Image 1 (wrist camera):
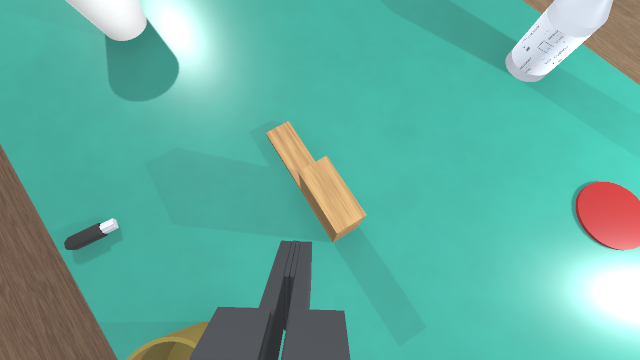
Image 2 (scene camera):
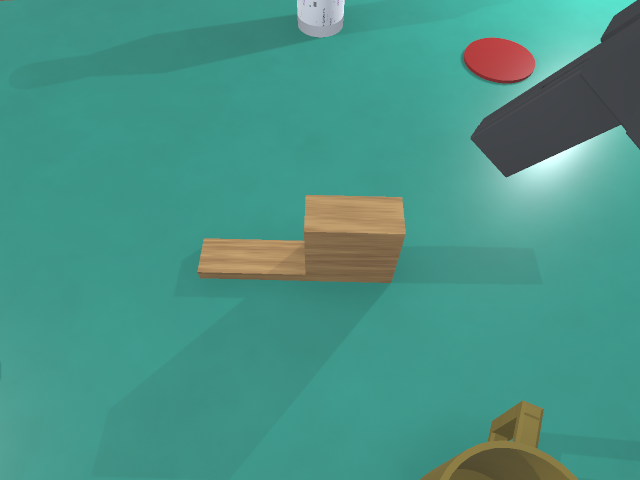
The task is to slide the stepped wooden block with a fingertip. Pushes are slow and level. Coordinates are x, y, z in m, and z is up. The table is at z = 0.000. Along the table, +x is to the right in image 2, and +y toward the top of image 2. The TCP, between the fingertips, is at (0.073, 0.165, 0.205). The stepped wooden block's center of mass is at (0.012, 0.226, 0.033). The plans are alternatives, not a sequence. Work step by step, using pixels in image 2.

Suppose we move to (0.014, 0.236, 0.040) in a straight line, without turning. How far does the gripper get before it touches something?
Path of the gripper's tip: (493, 148) to (338, 228)
Height above the table: 0.205 m to 0.040 m
After 0.144 m, a finger hits the stepped wooden block at (372, 227).
Answer: About 0.144 m

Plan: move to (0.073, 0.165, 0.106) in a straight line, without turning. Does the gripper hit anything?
Path of the gripper's tip: (493, 148) to (441, 263)
Height above the table: 0.205 m to 0.106 m
Nothing is in the way.
Answer: No
